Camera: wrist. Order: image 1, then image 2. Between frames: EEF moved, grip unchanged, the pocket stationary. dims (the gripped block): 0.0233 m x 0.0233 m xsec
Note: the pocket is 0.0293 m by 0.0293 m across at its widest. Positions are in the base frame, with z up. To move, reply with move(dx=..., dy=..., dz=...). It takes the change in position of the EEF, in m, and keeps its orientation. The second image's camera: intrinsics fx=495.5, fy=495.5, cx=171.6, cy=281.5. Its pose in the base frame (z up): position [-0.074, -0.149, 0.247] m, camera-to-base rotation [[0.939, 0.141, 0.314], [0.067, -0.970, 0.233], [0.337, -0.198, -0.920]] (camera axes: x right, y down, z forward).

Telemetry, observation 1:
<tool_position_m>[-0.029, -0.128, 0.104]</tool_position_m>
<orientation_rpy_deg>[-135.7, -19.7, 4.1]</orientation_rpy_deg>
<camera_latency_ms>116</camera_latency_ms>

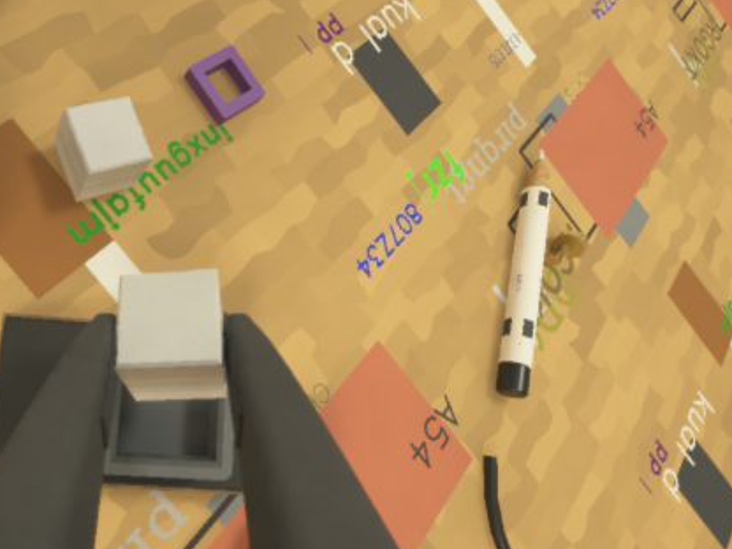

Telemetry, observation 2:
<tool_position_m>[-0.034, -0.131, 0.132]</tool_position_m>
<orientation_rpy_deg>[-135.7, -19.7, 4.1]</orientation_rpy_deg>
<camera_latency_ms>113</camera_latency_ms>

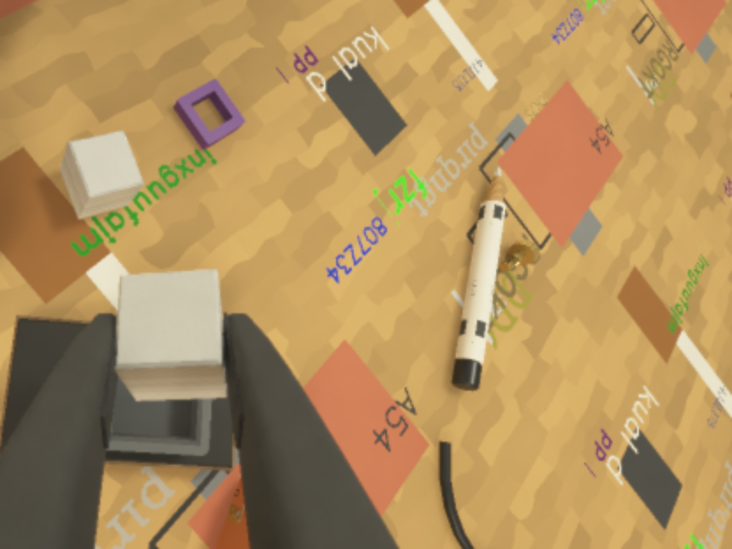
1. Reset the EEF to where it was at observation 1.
move(dx=0.005, dy=0.003, dz=-0.028)
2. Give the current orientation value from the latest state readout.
[-135.7, -19.7, 4.1]
